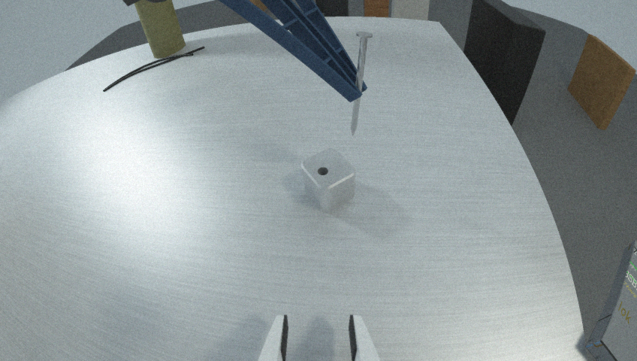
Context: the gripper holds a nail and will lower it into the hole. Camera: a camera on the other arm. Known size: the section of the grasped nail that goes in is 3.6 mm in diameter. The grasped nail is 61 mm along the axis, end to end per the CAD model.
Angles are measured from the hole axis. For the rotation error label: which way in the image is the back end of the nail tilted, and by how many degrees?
Right, 5°
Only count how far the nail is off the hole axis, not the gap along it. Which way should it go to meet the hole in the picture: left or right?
Left
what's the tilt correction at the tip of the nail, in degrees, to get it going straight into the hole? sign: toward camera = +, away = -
-4°
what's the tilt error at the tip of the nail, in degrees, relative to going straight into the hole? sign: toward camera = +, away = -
+4°
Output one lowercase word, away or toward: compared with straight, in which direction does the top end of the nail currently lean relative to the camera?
away
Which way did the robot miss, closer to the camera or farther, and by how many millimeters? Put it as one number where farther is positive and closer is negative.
+15 mm
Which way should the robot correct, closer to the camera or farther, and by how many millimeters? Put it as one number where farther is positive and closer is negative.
-15 mm
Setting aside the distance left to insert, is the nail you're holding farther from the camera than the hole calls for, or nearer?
Farther
